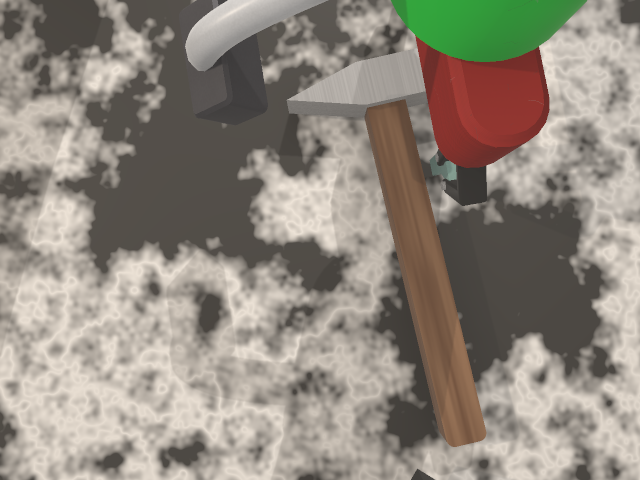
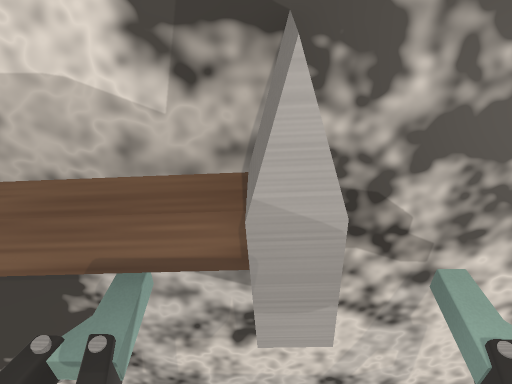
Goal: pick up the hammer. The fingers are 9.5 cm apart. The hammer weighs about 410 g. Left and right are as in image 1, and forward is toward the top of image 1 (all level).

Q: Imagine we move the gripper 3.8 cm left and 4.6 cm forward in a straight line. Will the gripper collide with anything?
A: Yes.
